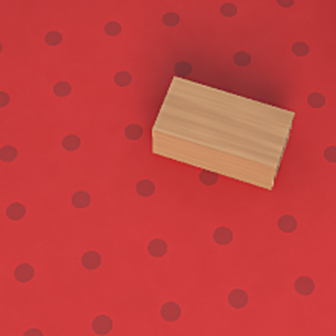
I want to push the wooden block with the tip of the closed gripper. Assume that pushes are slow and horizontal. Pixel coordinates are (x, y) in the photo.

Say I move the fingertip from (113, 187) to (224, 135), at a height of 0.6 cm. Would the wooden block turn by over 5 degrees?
Yes.
